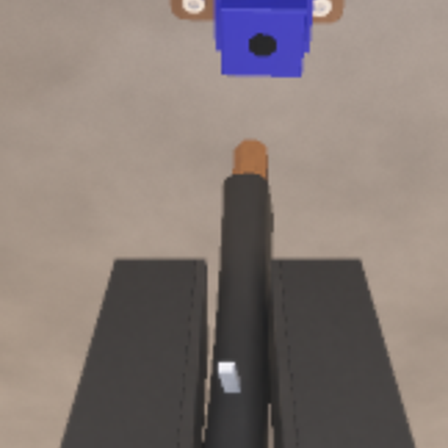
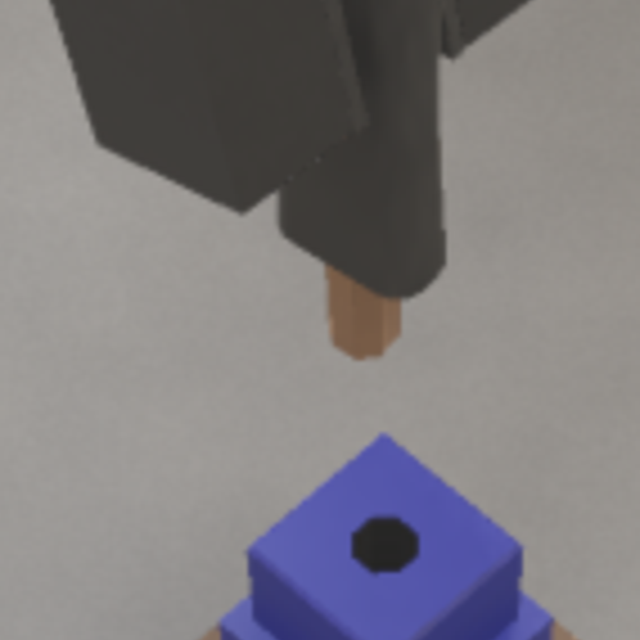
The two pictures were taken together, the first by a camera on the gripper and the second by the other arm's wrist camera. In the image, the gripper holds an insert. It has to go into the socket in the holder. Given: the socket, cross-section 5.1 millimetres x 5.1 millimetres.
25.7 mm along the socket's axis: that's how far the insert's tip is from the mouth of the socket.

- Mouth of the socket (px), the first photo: (262, 45)
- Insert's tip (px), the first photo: (251, 148)
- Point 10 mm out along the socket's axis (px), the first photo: (261, 81)
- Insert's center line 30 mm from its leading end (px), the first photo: (242, 357)
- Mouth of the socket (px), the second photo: (384, 545)
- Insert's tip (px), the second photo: (364, 335)
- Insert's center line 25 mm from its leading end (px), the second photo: (356, 57)
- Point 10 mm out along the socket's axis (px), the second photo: (383, 467)
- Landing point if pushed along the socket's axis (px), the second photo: (369, 550)
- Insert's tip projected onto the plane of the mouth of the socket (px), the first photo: (255, 43)

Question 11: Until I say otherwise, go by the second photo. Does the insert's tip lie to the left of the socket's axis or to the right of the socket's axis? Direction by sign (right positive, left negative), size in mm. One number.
-1

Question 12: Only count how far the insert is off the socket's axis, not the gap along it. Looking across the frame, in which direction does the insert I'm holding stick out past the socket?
To the left.
